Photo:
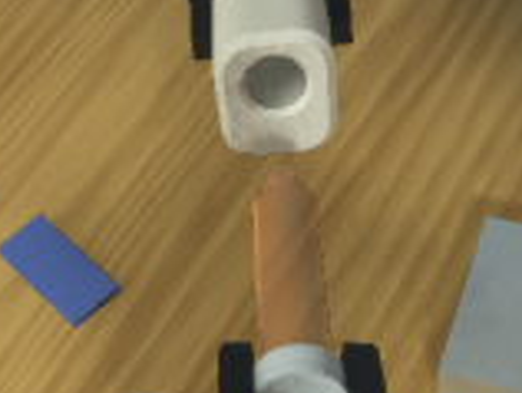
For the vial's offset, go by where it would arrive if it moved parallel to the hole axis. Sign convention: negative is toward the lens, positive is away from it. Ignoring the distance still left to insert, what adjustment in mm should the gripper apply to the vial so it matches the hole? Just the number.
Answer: -1.9
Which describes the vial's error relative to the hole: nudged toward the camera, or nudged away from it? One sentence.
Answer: It's nudged away from the camera.
